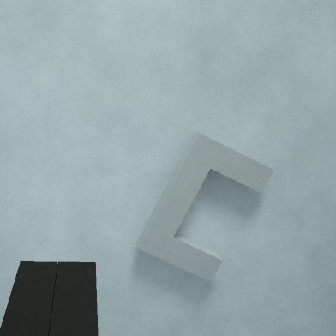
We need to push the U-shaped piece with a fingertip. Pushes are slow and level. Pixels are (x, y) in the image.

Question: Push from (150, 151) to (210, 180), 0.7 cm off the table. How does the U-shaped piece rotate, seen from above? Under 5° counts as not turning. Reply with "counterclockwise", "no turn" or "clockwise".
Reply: clockwise

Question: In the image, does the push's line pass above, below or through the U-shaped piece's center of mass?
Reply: Above it

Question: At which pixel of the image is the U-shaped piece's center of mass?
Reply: (194, 203)
